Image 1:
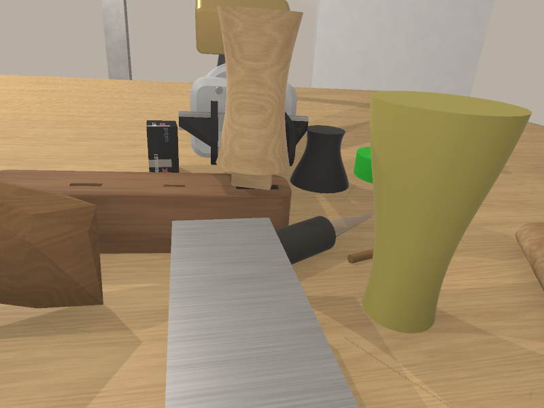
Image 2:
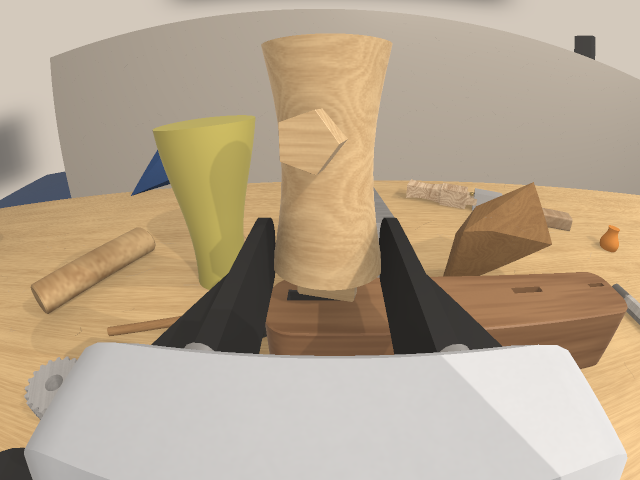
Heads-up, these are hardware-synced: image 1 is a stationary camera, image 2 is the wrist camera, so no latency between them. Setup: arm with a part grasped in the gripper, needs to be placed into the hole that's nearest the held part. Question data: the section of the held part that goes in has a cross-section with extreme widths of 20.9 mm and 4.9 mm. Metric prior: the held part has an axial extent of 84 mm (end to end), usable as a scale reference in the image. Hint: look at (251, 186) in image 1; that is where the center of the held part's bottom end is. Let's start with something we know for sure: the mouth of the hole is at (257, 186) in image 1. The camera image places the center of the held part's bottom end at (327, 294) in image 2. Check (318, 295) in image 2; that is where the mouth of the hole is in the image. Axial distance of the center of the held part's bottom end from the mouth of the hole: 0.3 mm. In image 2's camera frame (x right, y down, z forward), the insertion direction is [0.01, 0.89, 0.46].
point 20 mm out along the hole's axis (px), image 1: (259, 150)
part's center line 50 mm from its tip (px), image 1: (256, 89)
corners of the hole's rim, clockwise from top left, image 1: (236, 184), (276, 185), (278, 189), (237, 188)
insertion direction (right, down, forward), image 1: [-0.06, 0.92, 0.40]
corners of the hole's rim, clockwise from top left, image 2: (289, 290), (347, 290), (348, 299), (288, 299)
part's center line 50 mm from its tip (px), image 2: (327, 155)
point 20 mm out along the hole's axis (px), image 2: (317, 246)
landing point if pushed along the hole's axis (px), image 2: (327, 295)
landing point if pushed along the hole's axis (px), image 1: (251, 186)

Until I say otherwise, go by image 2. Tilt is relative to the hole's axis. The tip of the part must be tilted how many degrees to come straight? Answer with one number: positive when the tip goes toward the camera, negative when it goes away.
-2°

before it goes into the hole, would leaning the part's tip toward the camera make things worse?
yes

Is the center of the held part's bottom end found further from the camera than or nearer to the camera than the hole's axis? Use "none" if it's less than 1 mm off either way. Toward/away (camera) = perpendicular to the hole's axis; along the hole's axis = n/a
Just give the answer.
none

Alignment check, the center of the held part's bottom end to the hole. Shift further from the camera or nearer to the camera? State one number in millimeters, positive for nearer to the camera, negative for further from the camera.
0

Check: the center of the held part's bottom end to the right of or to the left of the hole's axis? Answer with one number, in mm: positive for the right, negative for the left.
+3

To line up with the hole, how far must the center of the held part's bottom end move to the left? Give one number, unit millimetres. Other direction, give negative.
+3

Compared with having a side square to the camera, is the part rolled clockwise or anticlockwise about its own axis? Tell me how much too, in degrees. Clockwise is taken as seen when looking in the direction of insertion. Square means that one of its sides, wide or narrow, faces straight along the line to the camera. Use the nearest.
clockwise, 15°

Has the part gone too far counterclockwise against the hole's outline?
No

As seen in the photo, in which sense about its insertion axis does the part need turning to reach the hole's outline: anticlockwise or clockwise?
anticlockwise

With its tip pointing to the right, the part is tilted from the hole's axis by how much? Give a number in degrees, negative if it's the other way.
0

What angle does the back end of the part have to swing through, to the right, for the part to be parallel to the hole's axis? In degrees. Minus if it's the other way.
0

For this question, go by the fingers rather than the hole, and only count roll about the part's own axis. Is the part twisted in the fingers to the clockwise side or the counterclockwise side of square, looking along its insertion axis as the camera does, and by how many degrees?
the clockwise side, 15 degrees

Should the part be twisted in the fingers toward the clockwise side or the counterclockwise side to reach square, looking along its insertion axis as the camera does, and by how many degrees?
the counterclockwise side, 15 degrees
